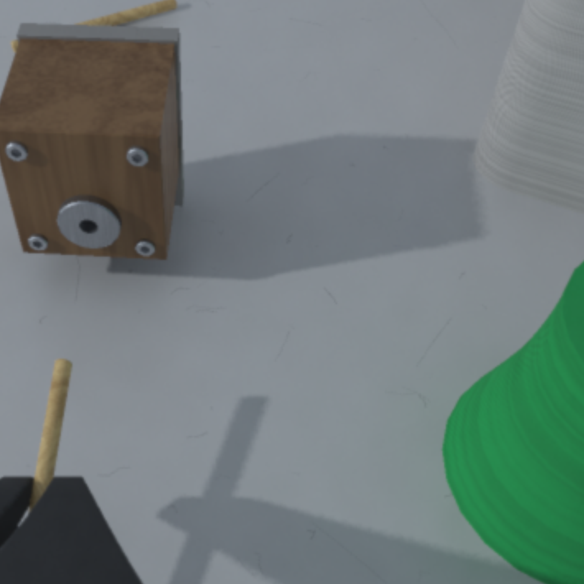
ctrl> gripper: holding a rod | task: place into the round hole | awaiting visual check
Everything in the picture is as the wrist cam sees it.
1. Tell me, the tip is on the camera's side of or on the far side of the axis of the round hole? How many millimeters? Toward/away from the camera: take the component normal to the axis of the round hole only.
Camera's side, 0.2 mm
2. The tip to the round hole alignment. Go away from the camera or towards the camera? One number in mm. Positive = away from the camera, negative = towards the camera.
0.2
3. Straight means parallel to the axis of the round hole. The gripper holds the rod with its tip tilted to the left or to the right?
The tip is tilted to the left.
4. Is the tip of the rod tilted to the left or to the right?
The tip is tilted to the left.
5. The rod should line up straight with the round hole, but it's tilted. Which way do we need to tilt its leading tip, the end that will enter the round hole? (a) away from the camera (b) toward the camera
a
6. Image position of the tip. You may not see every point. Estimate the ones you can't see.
(63,362)
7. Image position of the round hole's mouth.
(88,226)
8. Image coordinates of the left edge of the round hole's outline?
(79,224)
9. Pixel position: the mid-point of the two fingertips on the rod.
(44,486)
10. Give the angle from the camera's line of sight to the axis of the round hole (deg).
46 degrees
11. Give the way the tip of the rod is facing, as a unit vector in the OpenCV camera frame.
[0.09, -0.91, 0.40]
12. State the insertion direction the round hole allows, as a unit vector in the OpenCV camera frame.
[0.09, -0.84, 0.54]
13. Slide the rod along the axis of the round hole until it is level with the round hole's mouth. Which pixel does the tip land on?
(92,226)
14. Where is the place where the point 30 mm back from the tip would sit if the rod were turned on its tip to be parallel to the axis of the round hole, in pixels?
(40,475)
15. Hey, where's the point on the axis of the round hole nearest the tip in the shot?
(59,361)
